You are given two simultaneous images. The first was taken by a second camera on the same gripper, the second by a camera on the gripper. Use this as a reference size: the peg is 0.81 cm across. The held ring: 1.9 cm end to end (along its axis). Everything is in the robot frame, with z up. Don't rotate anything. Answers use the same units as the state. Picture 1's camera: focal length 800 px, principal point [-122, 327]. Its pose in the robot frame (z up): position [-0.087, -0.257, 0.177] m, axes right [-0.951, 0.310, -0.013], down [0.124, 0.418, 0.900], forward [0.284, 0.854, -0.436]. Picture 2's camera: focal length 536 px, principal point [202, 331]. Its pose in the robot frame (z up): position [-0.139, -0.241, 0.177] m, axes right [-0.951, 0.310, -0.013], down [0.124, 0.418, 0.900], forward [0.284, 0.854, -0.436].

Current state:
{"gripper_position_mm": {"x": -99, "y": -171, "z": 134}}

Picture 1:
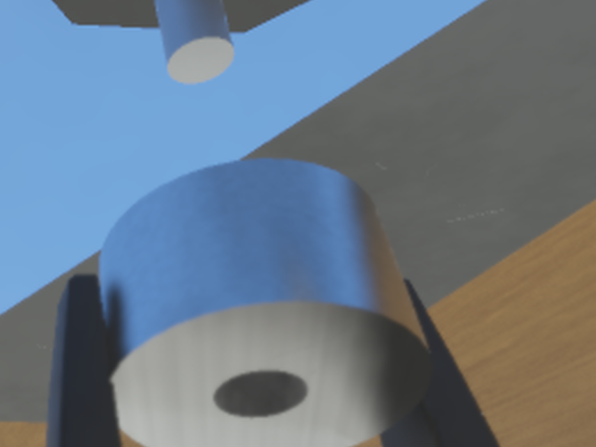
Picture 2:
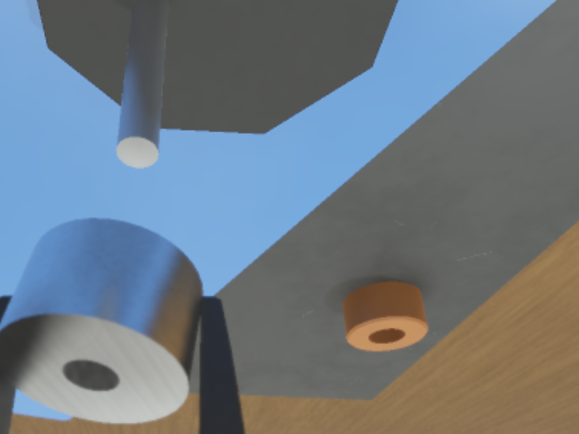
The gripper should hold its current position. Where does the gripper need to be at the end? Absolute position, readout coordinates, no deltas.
{"x": -99, "y": -171, "z": 134}
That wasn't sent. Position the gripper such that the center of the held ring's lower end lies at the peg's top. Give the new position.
{"x": -100, "y": -170, "z": 104}
